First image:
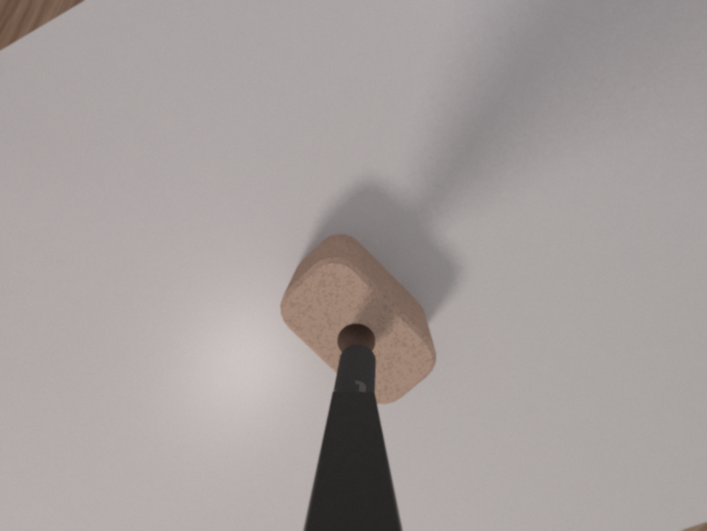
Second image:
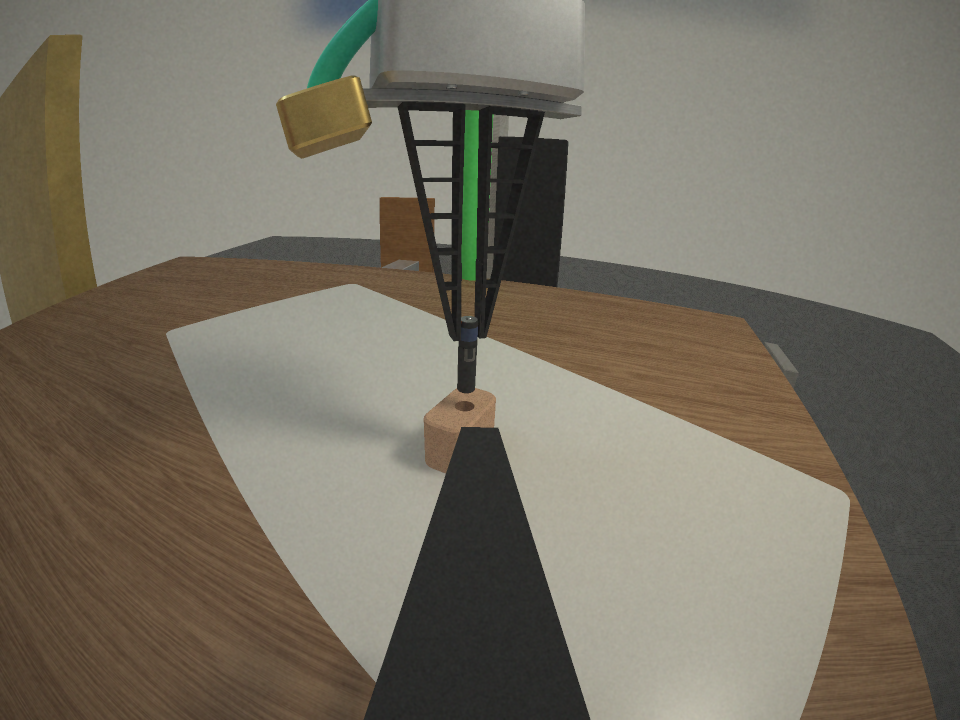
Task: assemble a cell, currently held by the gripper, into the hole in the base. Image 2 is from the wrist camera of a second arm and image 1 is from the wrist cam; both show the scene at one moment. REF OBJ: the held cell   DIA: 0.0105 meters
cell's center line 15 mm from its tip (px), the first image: [354, 387]
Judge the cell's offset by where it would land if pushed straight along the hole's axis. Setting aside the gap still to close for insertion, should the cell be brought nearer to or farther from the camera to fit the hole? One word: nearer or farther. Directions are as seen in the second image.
nearer
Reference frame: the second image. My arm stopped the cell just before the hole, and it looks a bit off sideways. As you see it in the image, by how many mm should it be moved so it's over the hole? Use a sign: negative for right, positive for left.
+0.6 mm
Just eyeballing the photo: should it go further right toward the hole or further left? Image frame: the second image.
It should go further left.
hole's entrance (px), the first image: [356, 341]
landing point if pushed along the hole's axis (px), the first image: [358, 343]
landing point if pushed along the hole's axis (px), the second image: [465, 405]
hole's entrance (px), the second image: [464, 406]
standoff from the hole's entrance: 11.1 mm
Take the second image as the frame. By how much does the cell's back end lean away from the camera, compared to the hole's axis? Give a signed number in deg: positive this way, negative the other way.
-1.8
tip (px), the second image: [466, 389]
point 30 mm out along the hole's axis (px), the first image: [353, 392]
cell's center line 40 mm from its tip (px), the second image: [468, 325]
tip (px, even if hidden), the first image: [357, 360]
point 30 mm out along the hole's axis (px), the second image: [465, 360]
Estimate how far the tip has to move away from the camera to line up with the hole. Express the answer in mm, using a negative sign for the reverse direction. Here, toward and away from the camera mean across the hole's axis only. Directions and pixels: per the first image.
-0.9
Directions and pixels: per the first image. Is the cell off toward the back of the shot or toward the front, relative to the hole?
Toward the back
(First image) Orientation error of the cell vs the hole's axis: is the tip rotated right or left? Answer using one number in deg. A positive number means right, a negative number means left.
1.9
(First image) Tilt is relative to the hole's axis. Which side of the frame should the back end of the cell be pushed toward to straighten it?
Right
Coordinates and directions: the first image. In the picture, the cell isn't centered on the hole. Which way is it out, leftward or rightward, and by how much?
Rightward, 0.7 mm
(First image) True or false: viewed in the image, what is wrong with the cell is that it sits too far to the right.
True
